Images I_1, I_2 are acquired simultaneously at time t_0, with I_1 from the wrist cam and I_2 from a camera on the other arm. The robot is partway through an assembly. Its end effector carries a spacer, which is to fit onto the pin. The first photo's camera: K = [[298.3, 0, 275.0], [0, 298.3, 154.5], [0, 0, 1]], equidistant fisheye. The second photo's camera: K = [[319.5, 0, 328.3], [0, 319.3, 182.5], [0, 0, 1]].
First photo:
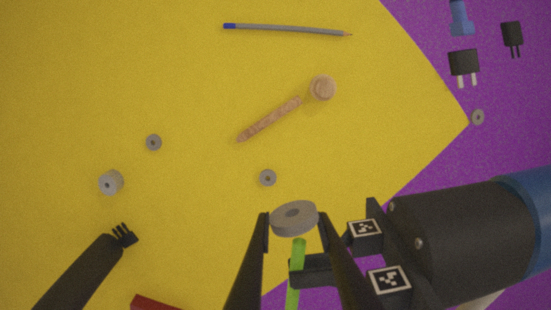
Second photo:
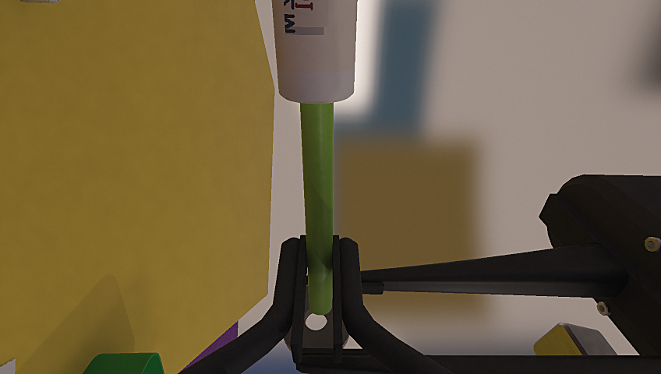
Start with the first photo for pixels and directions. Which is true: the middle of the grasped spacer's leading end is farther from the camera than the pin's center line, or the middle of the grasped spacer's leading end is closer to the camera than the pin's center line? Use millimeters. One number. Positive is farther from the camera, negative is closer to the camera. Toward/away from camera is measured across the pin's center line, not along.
+1

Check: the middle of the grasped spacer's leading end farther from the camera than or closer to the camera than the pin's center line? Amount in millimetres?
1 mm farther

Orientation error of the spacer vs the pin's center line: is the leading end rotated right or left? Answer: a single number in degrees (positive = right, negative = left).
+20.1

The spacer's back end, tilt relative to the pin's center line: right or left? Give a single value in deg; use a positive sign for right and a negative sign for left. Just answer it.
-20.1

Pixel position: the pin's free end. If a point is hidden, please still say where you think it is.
[299, 241]

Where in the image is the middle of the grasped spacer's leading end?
[295, 223]

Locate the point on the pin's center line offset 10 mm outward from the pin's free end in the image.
[301, 222]

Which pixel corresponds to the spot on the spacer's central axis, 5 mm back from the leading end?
[292, 213]

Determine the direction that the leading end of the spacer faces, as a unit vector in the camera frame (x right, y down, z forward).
[0.29, 0.91, 0.29]

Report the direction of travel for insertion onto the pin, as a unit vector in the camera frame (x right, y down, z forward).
[-0.05, 0.95, 0.31]

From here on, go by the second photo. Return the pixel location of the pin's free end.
[320, 305]

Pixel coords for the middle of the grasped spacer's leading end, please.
[315, 318]

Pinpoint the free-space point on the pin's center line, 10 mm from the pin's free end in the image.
[321, 328]

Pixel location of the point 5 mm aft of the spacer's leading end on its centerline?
[316, 323]

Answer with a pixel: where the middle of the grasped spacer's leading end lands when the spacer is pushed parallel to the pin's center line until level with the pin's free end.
[315, 298]

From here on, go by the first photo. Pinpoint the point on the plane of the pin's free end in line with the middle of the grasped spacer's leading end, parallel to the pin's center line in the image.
[293, 239]

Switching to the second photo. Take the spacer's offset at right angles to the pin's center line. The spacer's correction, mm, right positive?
1 mm

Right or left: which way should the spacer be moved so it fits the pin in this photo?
right
